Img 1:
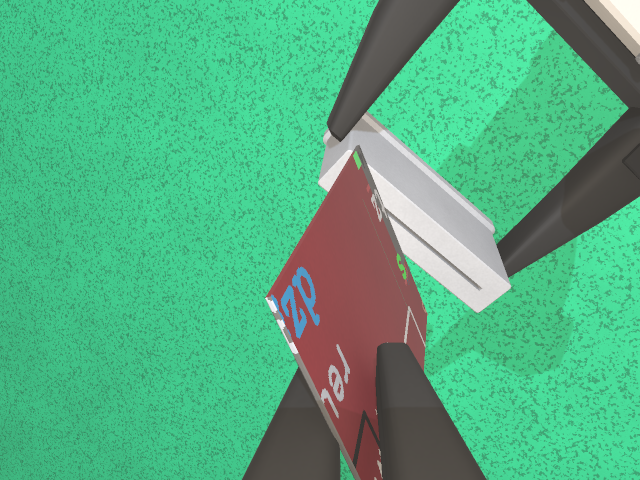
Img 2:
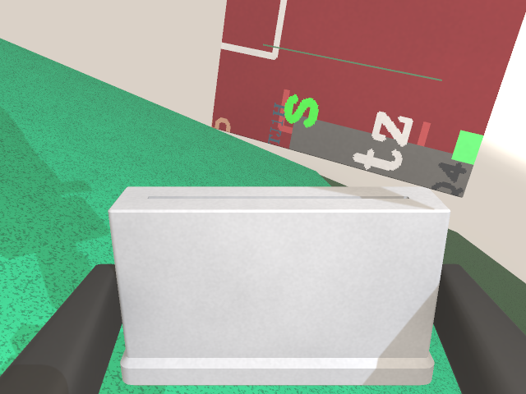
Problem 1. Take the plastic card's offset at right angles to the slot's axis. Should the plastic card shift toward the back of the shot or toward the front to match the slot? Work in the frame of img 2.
Toward the front

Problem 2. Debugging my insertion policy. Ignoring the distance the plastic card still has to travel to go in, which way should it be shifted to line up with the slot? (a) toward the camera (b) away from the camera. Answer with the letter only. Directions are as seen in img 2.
a

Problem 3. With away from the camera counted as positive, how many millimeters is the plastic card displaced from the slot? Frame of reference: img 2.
1.6 mm

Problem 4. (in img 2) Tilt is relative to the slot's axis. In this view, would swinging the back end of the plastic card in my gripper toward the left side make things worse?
No

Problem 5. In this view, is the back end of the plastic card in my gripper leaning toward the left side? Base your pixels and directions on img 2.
No

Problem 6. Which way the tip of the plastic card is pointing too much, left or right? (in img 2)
It points too much to the left.

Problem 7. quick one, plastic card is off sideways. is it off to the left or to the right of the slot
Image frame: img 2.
to the right
